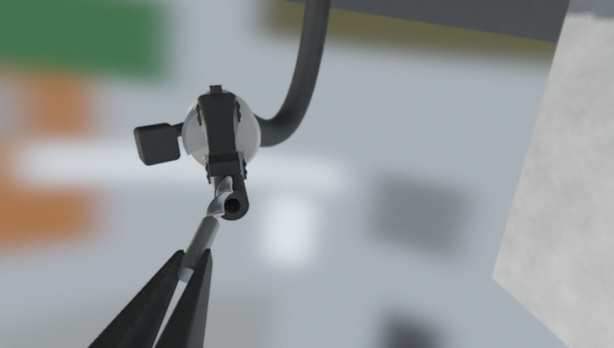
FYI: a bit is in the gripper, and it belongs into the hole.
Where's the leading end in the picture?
(228, 182)
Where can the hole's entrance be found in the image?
(232, 205)
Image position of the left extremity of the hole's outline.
(224, 207)
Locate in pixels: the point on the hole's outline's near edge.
(231, 198)
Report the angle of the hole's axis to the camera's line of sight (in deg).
26.0 deg
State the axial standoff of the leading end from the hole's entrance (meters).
0.0024 m
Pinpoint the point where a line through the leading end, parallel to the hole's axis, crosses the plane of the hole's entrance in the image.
(228, 180)
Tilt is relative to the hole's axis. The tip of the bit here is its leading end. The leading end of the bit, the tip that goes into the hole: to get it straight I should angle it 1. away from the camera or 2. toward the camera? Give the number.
1
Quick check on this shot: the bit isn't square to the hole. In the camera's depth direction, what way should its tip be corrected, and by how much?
Away from the camera, 2.6°
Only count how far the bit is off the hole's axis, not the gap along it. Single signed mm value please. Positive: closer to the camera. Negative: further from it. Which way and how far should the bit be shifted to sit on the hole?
-15.6
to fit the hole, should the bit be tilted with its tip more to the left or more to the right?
left
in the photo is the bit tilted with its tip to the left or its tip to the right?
right
